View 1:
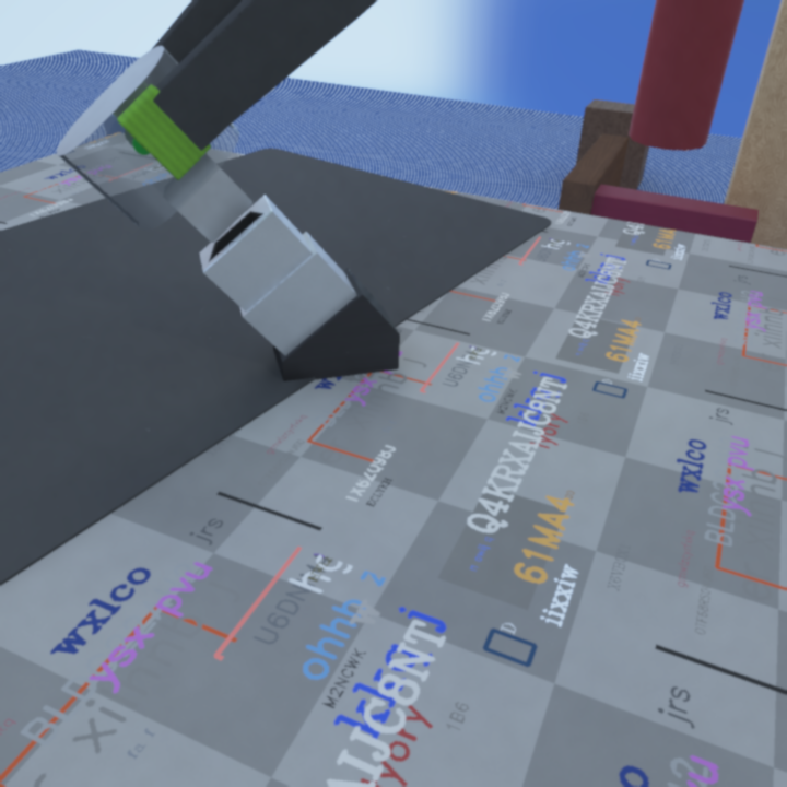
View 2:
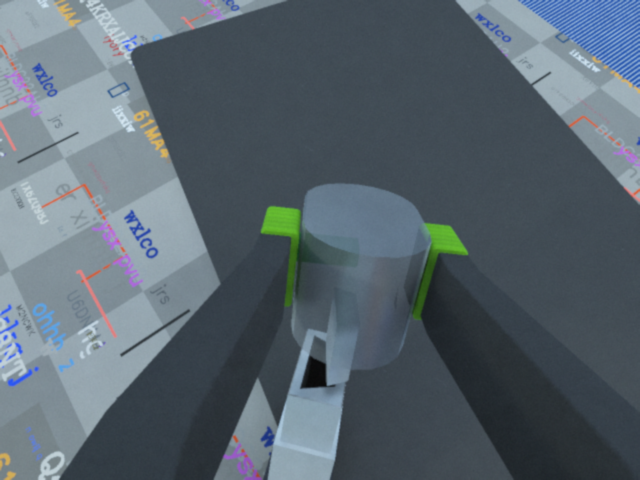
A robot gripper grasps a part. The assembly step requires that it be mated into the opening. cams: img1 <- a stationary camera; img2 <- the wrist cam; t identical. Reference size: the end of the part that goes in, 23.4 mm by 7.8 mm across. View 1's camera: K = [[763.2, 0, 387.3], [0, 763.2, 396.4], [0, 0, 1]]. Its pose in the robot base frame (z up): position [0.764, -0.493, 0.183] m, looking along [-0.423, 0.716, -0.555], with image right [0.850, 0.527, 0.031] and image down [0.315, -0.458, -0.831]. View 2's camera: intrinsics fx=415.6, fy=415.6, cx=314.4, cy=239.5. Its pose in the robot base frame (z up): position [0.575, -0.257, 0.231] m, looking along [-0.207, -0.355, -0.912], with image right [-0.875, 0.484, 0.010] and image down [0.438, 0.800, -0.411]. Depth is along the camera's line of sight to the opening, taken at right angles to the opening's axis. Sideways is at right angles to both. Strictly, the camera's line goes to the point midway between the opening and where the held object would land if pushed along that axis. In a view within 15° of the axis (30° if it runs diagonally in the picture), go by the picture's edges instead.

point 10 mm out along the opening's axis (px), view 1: x=216, y=215

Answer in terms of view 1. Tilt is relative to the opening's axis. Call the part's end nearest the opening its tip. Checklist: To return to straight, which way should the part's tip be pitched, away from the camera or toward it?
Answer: The tip should be pitched 2° toward the camera.

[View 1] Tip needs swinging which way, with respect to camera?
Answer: Toward the camera.
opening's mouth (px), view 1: x=234, y=232
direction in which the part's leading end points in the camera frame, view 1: [0.57, 0.55, 0.62]
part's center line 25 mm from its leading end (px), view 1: x=186, y=176

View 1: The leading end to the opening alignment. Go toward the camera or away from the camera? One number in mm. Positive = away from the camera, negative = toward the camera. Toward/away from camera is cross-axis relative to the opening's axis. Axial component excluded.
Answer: -4.5

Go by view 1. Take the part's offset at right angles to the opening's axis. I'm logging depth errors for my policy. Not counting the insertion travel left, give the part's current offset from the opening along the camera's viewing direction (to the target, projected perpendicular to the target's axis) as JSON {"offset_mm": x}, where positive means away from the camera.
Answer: {"offset_mm": 4.5}
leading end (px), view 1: x=230, y=220
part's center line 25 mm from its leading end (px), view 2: x=346, y=310
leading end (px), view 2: x=336, y=364
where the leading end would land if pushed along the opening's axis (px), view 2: x=334, y=369

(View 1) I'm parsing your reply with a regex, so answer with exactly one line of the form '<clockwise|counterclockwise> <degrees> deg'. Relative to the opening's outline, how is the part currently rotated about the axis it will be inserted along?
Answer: counterclockwise 9 deg

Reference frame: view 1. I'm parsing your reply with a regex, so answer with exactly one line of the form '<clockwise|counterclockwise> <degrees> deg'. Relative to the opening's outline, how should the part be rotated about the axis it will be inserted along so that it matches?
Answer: clockwise 9 deg
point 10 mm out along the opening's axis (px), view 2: x=327, y=343
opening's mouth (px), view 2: x=323, y=363
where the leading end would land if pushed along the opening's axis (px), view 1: x=235, y=225
